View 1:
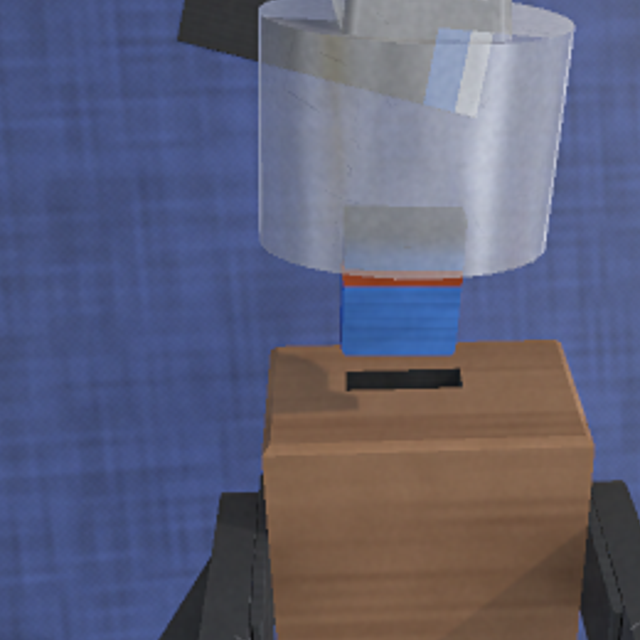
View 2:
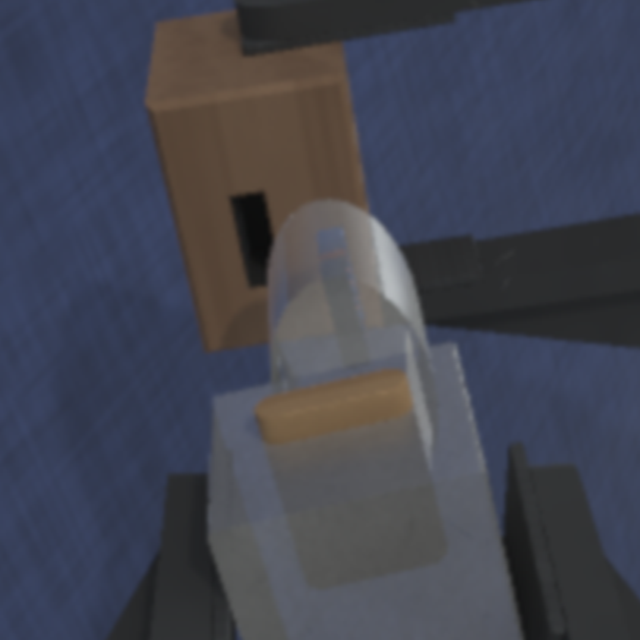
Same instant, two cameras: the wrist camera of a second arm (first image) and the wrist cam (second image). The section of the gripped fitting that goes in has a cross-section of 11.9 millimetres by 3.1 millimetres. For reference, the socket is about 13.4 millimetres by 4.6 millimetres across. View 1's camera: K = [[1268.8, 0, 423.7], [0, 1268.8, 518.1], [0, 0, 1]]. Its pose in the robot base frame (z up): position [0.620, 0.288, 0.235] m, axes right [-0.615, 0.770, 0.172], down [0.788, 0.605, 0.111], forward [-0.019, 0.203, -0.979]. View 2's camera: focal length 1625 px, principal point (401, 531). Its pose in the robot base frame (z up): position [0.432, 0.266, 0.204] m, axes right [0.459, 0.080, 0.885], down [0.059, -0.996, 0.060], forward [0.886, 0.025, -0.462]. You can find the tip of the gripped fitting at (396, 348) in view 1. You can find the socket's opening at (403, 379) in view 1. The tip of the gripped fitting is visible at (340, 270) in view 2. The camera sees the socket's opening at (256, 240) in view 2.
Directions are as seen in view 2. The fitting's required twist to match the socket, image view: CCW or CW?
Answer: CW

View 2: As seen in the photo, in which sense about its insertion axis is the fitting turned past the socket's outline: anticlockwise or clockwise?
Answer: anticlockwise

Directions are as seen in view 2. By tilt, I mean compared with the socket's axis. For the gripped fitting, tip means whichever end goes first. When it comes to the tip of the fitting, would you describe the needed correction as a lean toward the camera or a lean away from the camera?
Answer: Toward

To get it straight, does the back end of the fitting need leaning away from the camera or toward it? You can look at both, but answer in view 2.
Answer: Away from the camera
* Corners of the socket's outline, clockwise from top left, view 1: (345, 371), (459, 368), (463, 387), (346, 390)
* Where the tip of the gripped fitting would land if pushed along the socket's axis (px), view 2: (337, 236)
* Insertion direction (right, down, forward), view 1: [0.00, 0.82, 0.57]

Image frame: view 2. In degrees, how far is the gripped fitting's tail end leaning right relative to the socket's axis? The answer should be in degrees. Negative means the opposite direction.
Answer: 1
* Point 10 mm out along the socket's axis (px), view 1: (403, 299)

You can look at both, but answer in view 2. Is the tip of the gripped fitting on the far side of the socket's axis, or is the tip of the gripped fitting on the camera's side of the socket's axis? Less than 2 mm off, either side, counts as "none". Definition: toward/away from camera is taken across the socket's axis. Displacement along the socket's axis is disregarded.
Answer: none
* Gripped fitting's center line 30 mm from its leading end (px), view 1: (416, 55)

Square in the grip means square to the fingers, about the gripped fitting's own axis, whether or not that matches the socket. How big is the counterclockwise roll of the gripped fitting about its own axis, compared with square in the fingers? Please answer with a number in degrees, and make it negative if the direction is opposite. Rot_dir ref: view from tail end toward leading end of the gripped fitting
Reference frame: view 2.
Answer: 13
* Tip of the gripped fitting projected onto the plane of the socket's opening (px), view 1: (397, 425)
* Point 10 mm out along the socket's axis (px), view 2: (256, 277)
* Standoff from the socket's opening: 9 mm

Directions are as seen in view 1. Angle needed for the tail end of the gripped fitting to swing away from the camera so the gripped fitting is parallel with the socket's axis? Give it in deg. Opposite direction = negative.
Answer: 1
